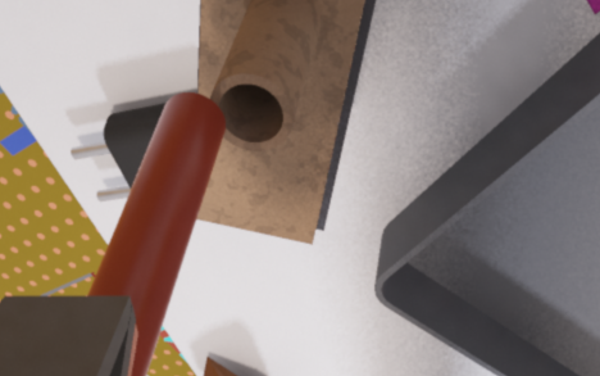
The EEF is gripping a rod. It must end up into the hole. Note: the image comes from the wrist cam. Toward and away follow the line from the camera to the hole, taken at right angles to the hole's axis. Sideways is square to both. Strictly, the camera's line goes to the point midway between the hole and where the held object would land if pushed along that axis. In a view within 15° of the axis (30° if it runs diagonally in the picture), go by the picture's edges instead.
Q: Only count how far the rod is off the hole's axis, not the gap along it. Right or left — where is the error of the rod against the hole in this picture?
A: Left
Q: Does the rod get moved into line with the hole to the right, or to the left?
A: right
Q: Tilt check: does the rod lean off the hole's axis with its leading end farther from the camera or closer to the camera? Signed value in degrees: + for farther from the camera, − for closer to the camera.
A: -1
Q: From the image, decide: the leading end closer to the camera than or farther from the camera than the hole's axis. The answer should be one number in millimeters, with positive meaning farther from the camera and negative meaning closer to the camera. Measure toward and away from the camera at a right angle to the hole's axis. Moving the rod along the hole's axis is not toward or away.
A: 5
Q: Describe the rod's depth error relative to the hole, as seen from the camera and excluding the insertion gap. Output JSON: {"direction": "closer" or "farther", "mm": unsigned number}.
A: {"direction": "farther", "mm": 5}
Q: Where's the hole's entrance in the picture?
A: x=251, y=114
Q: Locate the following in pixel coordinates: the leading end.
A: x=194, y=120
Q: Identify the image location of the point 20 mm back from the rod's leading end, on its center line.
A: x=166, y=197
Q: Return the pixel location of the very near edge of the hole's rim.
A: x=262, y=87
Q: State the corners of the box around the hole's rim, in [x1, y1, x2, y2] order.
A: [219, 83, 283, 142]
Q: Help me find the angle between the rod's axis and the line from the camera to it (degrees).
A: 39
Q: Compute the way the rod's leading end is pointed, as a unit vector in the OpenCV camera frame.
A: [0.15, -0.81, 0.57]
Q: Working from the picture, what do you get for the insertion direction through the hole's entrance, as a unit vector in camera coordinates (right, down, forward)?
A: [0.18, -0.79, 0.59]
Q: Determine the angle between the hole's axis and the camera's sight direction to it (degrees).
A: 35
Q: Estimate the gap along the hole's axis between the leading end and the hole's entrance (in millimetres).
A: 2
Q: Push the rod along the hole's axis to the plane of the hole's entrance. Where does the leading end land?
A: x=196, y=115
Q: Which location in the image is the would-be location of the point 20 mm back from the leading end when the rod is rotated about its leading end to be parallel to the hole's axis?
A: x=163, y=193
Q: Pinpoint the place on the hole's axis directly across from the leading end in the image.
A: x=249, y=119
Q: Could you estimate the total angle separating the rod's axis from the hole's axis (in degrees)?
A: 2
